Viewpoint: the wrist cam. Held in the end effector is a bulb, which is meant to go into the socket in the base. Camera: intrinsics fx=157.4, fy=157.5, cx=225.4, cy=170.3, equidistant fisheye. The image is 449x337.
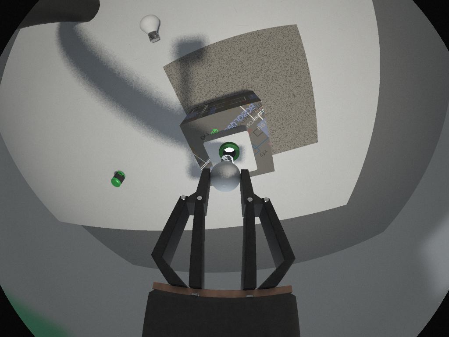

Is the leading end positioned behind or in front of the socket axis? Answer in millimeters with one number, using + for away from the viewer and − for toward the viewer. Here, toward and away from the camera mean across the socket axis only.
5.1

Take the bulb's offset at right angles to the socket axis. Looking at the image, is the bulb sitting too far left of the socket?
Yes

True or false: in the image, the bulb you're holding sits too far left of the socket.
True

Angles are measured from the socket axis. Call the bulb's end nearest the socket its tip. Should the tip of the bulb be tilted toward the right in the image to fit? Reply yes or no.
no

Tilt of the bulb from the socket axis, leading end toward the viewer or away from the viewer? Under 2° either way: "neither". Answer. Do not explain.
away

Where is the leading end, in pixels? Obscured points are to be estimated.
(227, 159)

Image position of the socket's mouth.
(229, 153)

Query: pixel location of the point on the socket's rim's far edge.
(229, 158)

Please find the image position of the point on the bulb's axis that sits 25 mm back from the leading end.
(226, 170)

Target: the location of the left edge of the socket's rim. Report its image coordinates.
(222, 153)

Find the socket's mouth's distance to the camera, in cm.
21.6 cm

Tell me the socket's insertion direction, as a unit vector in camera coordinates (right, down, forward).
[0.01, -0.62, 0.78]

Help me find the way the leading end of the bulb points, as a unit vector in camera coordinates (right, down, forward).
[0.07, -0.57, 0.82]

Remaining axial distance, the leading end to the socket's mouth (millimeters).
Unclear at this size: roughly 0 to 14 mm. A closer look would settle it.

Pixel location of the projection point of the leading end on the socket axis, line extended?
(229, 156)

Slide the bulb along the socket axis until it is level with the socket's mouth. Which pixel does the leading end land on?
(227, 156)

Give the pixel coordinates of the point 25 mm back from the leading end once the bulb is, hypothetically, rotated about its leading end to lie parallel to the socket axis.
(227, 171)
